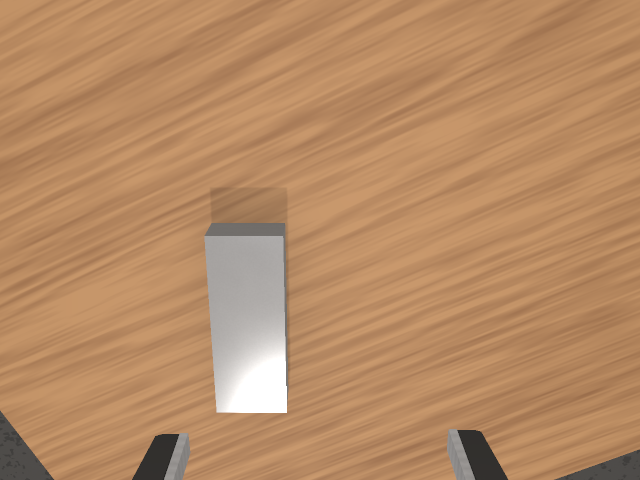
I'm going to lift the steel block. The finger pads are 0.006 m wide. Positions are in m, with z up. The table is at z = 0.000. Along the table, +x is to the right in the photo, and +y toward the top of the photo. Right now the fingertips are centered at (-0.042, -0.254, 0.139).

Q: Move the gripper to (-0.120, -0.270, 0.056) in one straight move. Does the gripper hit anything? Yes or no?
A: No

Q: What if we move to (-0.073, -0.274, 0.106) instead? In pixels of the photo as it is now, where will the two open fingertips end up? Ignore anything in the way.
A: (117, 422) and (318, 420)
